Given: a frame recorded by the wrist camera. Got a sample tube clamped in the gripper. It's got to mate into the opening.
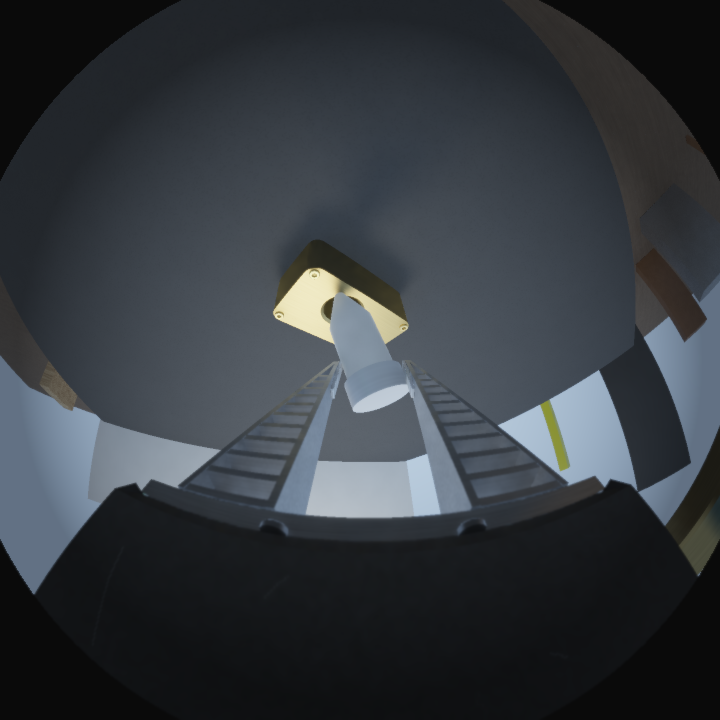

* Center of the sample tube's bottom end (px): (339, 296)
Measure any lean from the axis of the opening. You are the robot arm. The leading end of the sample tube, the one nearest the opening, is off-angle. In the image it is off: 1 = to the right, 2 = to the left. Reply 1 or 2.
2
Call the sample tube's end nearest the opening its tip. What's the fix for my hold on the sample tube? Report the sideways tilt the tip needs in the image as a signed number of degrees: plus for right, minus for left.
15°
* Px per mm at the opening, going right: 1.4
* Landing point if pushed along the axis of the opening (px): (339, 293)
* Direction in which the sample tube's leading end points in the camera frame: [-0.34, -0.84, 0.43]
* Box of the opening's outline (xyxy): [323, 297, 361, 324]
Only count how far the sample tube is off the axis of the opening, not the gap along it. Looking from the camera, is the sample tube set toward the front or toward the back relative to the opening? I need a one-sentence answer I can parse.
It is set toward the front.
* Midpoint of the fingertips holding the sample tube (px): (372, 364)
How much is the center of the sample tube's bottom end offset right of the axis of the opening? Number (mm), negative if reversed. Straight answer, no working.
-2
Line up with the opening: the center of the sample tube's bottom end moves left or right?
Right
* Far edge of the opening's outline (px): (343, 324)
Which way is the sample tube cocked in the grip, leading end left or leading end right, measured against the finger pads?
Left
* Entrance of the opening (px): (342, 311)
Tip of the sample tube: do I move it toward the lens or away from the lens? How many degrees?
Away from the lens, 5°
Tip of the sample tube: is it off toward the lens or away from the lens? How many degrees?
Toward the lens, 5°
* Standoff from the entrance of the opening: 2 mm
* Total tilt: 15 deg
